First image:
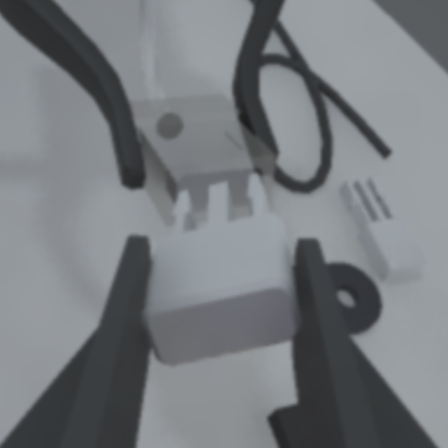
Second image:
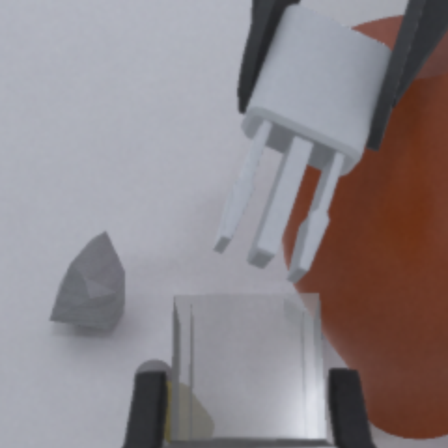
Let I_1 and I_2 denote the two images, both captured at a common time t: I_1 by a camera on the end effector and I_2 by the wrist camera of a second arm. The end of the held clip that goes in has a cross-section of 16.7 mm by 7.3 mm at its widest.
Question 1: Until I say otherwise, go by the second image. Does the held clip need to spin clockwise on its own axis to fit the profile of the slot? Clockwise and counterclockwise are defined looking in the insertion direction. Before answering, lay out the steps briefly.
Across its tip, its midline runs from [217, 243] to [301, 277]
Matched to the slot, that would run from [216, 247] to [303, 273]
So it's rolled about 15° counterclockwise
Answer: yes
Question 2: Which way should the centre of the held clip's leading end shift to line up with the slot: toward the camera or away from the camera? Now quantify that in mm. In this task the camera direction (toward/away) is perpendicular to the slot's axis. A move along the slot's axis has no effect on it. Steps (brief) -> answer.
The second image: tip at [259, 260], slot at [246, 310]
The first image: tip at [223, 200], slot at [220, 190]
Let g be the gap along the axis, d the offset away from the second image's camera, and s the offset to the right in the second image
s ≈ 2.3 mm
In the second image it looks 8.2 mm out along the axis: 0.92 g - 0.39 d = 8.2
In the first image it looks 1.7 mm out along the axis: 0.5 g + 0.7 d - 0.51 s = 1.7
Solving: g = 8.2 mm, d = -1.7 mm
Answer: away, 1.7 mm
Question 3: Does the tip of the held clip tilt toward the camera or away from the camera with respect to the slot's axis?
away
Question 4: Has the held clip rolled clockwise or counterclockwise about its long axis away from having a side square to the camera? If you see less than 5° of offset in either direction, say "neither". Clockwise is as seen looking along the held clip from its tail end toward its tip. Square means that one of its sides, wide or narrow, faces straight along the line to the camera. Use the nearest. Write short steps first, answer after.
Across its tip, its midline runs from [217, 243] to [301, 277]
Square to the camera, that would run from [216, 245] to [303, 275]
So it's rolled about 8° counterclockwise
Answer: counterclockwise
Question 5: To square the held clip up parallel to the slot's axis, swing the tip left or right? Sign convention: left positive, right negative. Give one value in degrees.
-19
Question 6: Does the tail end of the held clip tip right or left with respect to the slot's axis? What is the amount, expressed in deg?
right, 19°
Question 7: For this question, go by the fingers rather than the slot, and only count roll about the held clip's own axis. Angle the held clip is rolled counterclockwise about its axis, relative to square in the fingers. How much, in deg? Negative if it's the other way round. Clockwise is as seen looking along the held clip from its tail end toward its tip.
15
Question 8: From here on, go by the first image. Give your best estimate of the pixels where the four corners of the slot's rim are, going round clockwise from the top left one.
[177, 175], [263, 167], [261, 204], [177, 214]
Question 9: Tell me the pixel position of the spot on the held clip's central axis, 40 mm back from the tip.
[222, 307]
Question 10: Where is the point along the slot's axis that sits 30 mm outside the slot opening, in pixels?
[277, 262]
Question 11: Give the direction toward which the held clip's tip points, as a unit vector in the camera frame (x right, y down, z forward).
[0.00, -0.44, 0.90]
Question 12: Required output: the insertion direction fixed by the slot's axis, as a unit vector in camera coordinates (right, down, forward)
[-0.32, -0.47, 0.82]
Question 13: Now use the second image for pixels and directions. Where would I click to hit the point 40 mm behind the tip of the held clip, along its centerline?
[327, 62]
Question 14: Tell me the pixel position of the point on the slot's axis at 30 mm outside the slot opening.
[244, 152]
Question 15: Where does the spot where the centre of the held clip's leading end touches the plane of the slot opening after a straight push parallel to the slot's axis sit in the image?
[260, 306]
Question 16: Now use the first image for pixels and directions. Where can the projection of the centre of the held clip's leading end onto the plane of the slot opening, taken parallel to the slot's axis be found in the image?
[210, 183]
